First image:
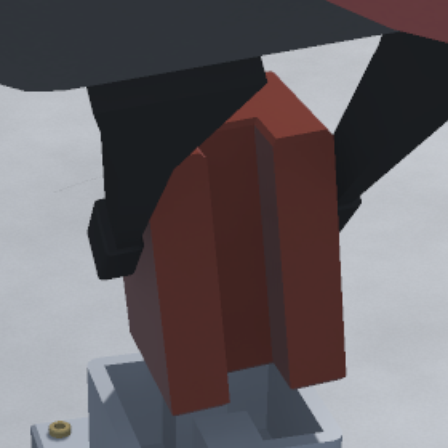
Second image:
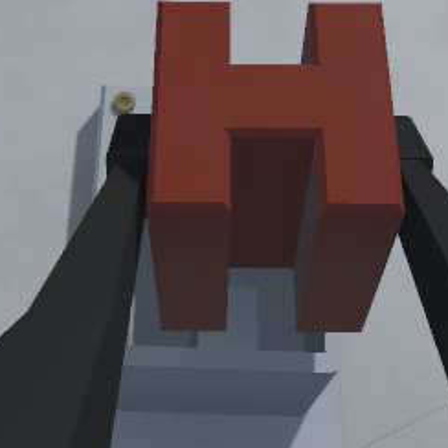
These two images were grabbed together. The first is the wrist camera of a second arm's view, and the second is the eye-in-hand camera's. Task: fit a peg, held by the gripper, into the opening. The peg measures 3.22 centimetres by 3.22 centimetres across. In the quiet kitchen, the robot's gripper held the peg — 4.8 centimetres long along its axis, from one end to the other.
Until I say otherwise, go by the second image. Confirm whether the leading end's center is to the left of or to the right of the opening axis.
right
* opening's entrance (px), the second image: [228, 252]
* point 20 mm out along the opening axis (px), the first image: [212, 302]
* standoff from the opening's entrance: 8 mm
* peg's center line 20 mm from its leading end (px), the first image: [226, 261]
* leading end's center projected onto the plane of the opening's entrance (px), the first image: [234, 395]
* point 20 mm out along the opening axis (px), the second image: [241, 208]
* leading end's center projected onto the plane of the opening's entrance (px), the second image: [253, 255]
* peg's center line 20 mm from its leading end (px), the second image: [264, 187]
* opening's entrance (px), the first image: [210, 397]
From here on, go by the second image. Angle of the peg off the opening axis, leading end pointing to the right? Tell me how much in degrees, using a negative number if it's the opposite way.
6
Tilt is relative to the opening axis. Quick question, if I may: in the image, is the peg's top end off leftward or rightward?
It is off 6° leftward.
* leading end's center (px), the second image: [259, 238]
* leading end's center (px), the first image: [235, 358]
